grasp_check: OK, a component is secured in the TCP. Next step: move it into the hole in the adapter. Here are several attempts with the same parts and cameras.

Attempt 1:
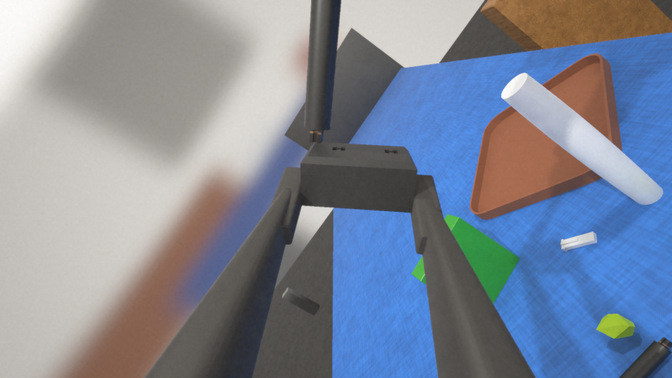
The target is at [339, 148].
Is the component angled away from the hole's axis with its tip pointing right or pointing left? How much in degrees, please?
left, 3 deg
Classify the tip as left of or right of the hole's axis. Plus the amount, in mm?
left, 7.9 mm
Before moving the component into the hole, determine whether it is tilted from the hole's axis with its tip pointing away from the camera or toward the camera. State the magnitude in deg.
0 deg
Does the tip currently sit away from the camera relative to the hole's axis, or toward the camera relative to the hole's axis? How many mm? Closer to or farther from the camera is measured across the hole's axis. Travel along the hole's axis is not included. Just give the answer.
away, 5.2 mm

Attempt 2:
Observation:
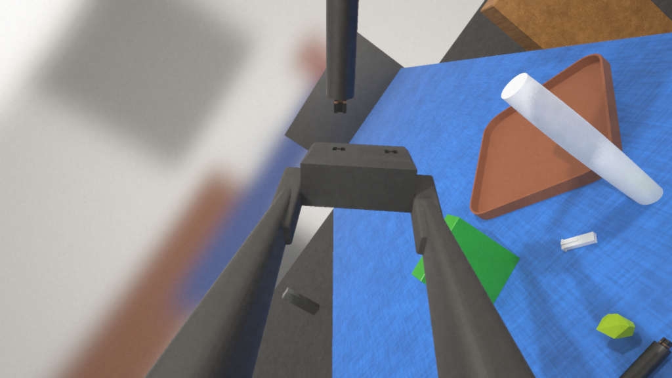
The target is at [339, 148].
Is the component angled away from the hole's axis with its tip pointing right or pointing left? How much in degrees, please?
right, 1 deg
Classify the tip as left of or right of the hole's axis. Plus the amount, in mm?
left, 0.2 mm
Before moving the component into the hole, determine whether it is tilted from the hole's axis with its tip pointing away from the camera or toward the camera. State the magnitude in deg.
away, 9 deg
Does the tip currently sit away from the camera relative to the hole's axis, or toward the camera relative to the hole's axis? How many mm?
away, 1.8 mm

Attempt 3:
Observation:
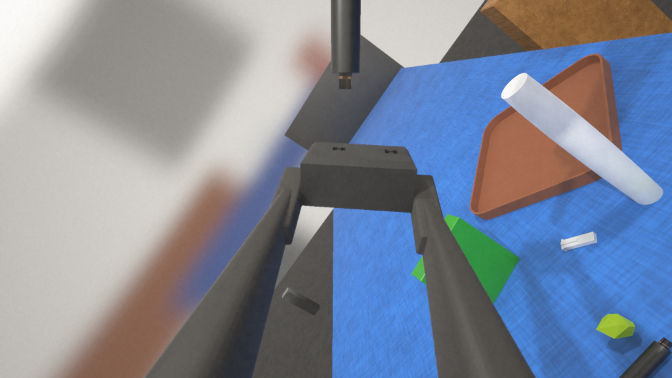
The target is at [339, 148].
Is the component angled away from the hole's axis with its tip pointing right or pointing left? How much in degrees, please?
right, 2 deg
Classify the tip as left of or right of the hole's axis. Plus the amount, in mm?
right, 1.3 mm
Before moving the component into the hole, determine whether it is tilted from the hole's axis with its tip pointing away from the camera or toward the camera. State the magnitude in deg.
toward, 4 deg
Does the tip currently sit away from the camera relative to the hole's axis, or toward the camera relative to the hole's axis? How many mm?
away, 2.5 mm

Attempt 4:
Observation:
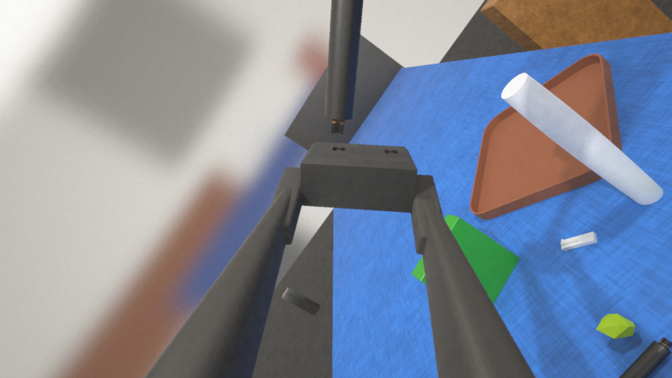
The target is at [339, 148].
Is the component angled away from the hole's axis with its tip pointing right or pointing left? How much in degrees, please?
left, 2 deg
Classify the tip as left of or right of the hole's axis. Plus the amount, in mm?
left, 0.7 mm
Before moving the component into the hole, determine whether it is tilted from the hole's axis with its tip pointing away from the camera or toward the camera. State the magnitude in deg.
0 deg
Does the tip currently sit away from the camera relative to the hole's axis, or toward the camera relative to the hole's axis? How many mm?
toward, 0.8 mm

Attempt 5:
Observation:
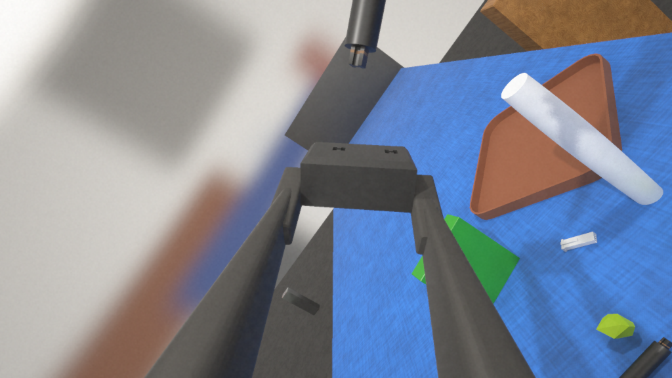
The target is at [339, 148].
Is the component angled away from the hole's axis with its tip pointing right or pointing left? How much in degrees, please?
left, 8 deg
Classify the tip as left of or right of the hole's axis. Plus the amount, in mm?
right, 4.3 mm
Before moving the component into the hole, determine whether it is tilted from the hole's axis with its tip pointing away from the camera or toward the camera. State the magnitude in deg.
toward, 11 deg
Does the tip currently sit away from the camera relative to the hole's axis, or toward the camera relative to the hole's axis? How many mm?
toward, 7.9 mm

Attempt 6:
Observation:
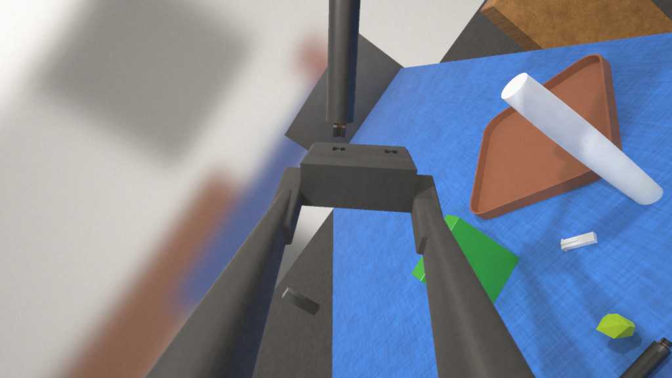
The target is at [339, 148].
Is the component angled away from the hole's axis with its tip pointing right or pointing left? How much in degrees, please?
0 deg
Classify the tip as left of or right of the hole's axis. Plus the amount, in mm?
0.0 mm
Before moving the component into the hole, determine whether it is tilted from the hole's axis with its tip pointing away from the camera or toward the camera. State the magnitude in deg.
0 deg
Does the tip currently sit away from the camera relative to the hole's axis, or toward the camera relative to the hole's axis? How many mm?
0.0 mm

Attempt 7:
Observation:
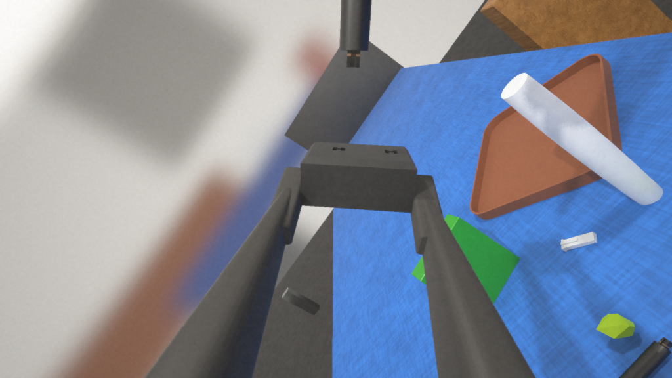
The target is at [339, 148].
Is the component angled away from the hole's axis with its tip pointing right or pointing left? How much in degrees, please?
0 deg
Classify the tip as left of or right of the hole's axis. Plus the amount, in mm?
right, 3.4 mm
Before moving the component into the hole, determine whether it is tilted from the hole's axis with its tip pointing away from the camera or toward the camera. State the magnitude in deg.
0 deg
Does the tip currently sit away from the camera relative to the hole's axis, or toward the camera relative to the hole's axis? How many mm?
away, 3.2 mm

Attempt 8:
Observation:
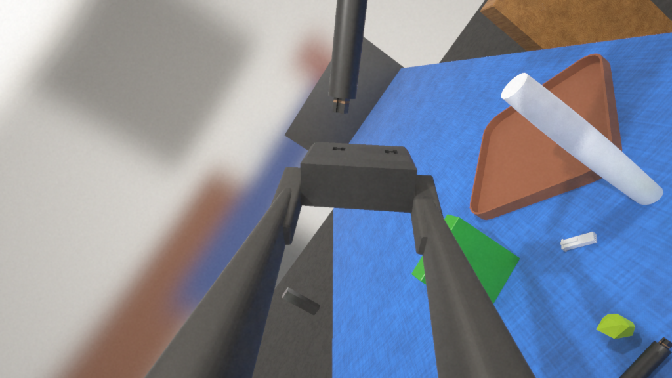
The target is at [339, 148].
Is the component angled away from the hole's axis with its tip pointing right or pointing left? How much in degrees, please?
left, 4 deg
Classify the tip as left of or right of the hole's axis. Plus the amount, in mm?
0.0 mm
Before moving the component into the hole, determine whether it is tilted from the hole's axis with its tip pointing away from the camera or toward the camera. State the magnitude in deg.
toward, 1 deg
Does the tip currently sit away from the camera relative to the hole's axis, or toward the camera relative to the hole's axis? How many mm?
away, 1.9 mm
